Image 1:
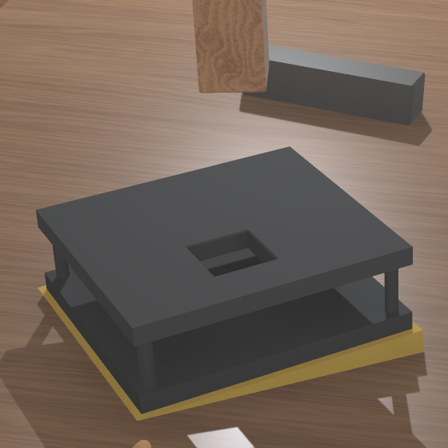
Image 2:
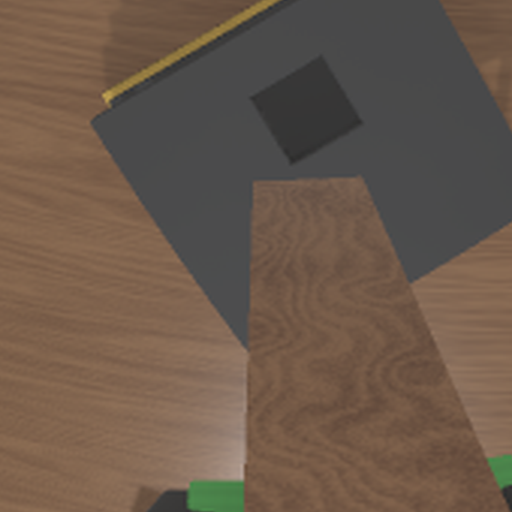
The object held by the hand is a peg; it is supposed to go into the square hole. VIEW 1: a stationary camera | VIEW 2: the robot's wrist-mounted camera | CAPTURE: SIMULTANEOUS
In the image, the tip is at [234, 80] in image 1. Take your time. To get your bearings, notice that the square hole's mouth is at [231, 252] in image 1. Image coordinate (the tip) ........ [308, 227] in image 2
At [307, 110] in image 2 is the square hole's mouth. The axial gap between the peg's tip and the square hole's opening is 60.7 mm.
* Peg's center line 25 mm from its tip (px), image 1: [230, 9]
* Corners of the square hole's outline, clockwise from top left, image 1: [187, 246], [247, 230], [276, 258], [214, 275]
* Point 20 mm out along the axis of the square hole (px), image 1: [228, 202]
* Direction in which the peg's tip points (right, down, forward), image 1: [0.02, 0.86, 0.51]
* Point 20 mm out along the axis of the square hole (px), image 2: [312, 128]
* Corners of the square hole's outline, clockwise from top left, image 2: [250, 97], [321, 55], [362, 123], [292, 164]
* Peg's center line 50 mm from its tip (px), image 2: [330, 355]
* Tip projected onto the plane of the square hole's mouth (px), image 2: [294, 147]
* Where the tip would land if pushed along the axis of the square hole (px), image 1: [244, 237]
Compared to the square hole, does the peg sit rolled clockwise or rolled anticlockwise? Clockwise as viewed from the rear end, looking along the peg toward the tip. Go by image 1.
Clockwise
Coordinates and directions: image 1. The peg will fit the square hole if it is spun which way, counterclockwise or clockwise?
counterclockwise
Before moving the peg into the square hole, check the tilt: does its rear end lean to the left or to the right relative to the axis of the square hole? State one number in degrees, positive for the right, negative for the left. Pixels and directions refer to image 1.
0
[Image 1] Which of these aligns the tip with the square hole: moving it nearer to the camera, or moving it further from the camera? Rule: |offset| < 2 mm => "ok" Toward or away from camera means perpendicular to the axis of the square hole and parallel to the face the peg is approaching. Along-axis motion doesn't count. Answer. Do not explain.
Nearer
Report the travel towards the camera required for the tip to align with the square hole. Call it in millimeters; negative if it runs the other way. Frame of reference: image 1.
10.6
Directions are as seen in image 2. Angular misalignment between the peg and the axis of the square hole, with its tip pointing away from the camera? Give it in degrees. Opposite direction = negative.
0
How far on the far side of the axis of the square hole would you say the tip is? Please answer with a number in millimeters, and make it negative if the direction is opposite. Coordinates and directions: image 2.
10.1
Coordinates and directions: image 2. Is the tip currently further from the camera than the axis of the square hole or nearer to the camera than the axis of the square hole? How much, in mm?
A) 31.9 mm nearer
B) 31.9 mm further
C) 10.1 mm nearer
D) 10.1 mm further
D
